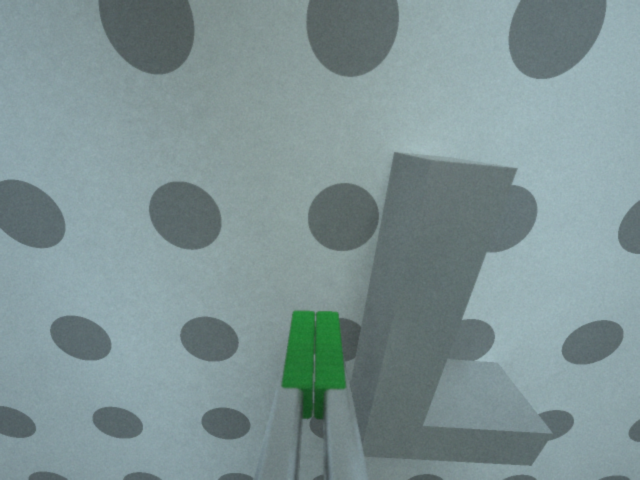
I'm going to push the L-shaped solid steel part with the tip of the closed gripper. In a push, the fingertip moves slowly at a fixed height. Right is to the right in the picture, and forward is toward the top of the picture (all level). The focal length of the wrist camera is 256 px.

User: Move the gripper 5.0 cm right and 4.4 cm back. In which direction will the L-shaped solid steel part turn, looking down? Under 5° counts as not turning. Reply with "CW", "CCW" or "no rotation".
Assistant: CCW

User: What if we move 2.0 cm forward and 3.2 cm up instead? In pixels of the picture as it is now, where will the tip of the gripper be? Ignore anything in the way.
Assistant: (311, 357)

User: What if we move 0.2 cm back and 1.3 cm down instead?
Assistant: (315, 303)

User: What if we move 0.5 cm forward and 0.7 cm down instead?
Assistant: (315, 298)
